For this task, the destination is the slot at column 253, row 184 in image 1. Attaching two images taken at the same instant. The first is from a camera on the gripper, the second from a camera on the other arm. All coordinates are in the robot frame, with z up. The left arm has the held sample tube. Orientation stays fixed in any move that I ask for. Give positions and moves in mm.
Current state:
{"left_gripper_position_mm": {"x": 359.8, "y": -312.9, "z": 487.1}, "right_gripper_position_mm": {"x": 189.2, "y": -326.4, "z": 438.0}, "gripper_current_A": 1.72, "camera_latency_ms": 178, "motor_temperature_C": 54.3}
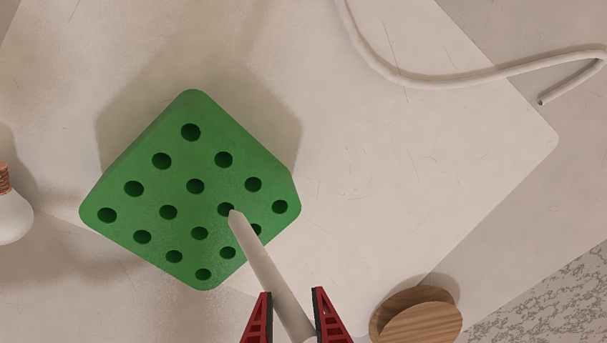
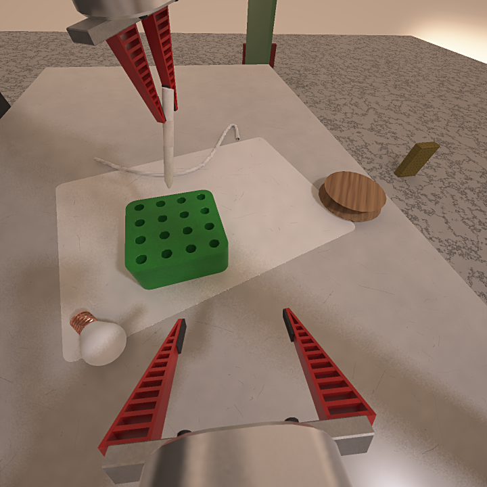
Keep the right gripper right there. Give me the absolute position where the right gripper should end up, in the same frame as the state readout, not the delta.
{"x": 189.2, "y": -326.4, "z": 438.0}
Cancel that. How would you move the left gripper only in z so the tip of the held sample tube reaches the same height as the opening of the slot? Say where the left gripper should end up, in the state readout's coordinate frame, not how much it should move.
{"x": 359.8, "y": -312.9, "z": 458.7}
